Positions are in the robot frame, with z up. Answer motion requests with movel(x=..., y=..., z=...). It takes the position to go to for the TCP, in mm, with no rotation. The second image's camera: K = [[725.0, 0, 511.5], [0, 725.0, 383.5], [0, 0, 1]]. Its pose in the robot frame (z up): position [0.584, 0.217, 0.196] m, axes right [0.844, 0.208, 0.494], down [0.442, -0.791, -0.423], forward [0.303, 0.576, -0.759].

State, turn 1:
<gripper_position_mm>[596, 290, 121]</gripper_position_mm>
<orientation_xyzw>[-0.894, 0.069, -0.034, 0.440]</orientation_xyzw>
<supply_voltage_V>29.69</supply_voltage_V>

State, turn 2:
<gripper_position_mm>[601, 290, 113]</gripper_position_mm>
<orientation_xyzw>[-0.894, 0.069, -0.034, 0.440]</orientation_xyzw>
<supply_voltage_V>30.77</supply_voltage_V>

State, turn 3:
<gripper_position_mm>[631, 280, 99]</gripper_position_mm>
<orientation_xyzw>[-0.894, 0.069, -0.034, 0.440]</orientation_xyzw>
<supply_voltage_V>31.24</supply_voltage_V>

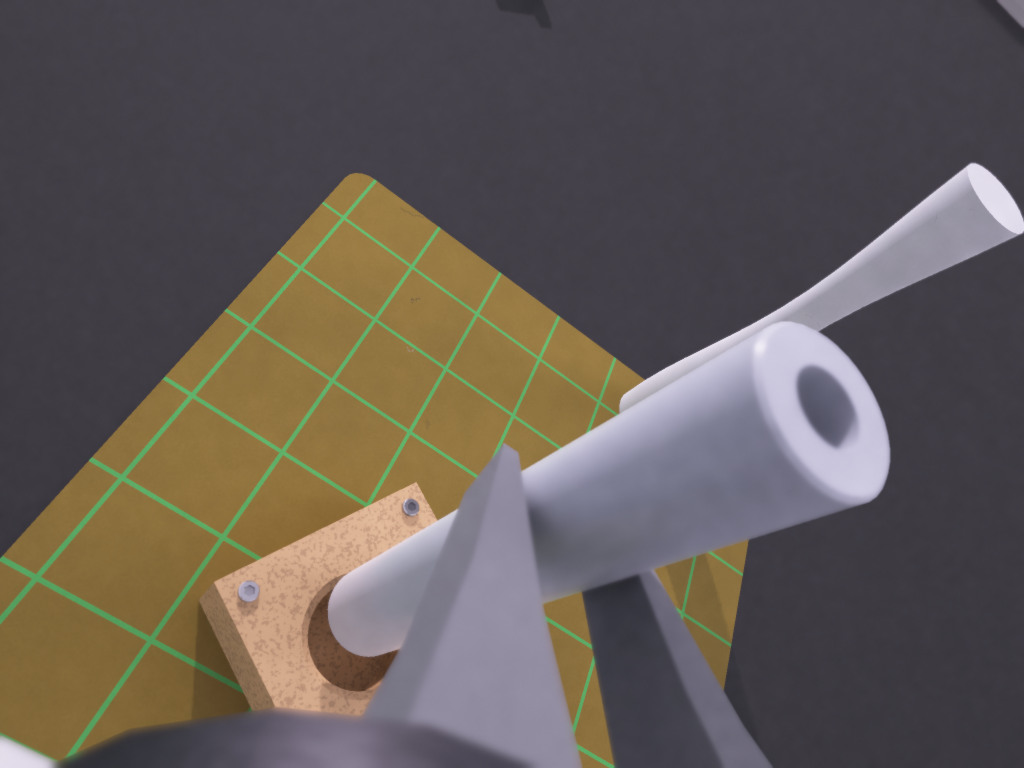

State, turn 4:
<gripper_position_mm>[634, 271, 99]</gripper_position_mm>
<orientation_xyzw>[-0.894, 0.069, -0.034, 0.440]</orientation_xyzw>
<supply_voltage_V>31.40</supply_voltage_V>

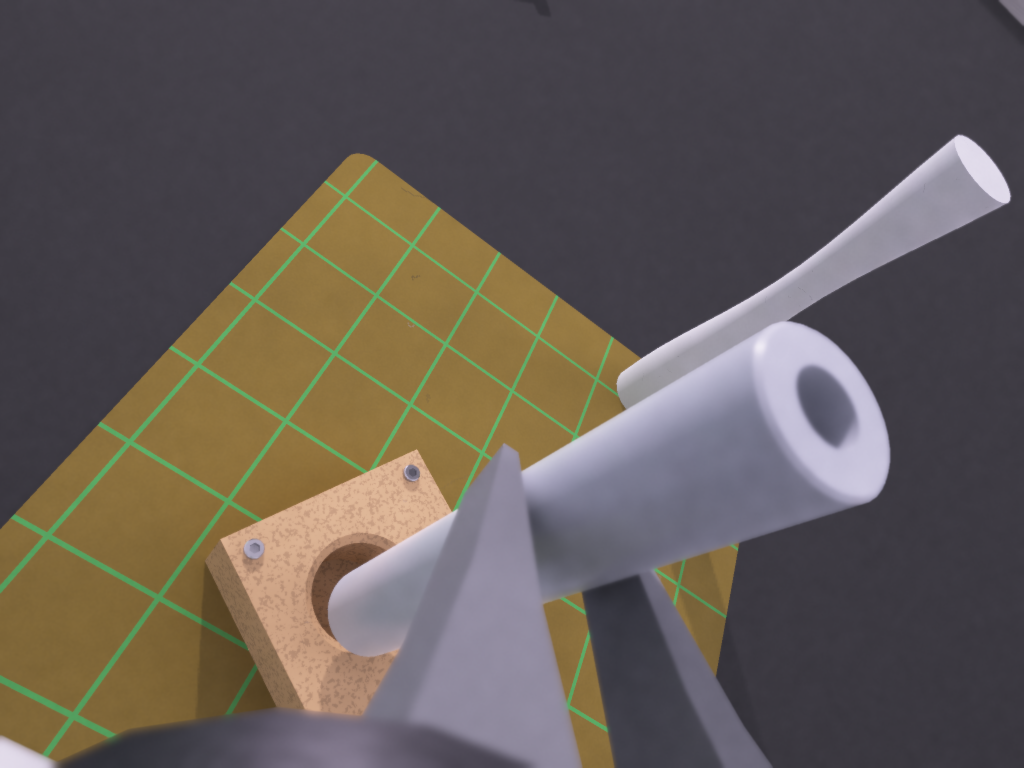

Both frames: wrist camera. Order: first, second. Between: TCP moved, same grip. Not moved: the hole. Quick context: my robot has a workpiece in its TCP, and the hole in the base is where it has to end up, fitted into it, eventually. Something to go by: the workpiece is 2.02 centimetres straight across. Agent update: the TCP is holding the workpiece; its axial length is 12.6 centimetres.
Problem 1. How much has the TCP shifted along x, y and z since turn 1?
[38, -19, -22]
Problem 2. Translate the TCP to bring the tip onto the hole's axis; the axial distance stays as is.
movel(x=633, y=277, z=99)
